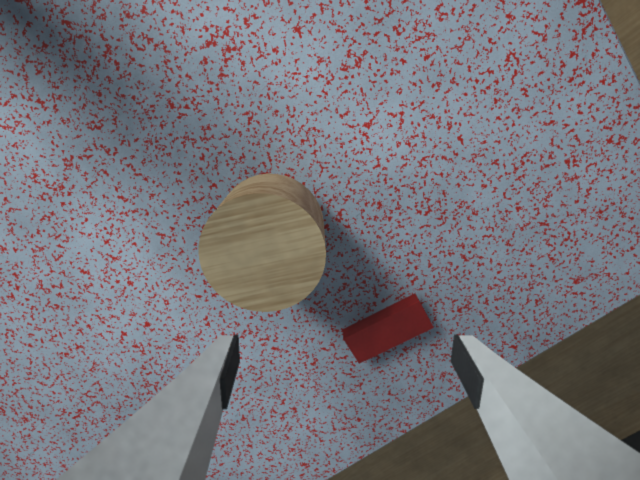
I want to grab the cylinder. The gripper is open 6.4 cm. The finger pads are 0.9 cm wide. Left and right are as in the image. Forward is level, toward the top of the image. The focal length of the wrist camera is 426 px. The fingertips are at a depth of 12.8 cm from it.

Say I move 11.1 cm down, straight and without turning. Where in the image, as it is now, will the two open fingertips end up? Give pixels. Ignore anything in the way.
(273, 231) and (390, 232)

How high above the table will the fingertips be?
4.8 cm

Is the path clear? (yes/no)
no
